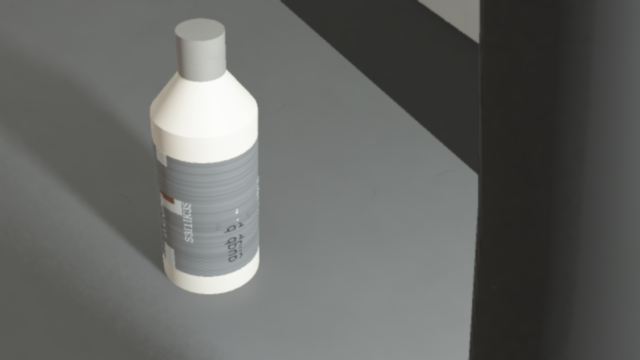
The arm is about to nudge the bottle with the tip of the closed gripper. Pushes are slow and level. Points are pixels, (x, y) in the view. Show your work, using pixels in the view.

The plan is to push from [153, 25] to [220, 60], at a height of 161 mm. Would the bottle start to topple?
Center of mass: [207, 176]
The push is 161 mm up, and the edge of the base is 32 mm past the center of mass.
Tipping takes table friction over about 0.2, and most tables have more.
Answer: Yes
